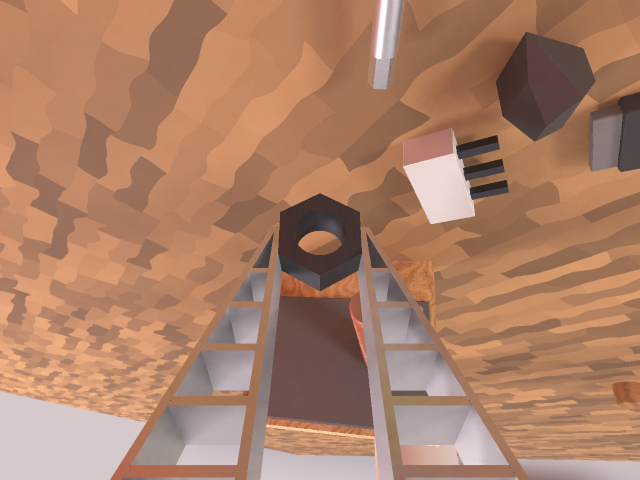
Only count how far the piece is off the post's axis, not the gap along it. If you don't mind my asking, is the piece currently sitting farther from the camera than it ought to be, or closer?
farther
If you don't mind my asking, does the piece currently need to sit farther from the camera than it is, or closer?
closer
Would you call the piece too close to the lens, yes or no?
No
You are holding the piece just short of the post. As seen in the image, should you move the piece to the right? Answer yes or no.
Yes
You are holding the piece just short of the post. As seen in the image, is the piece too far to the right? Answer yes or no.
No
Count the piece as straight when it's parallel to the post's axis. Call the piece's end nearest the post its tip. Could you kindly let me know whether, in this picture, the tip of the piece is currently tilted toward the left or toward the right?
The tip is tilted toward the left.
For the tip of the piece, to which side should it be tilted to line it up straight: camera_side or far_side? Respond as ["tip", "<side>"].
["tip", "camera_side"]
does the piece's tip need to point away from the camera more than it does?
no
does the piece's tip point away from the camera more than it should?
yes
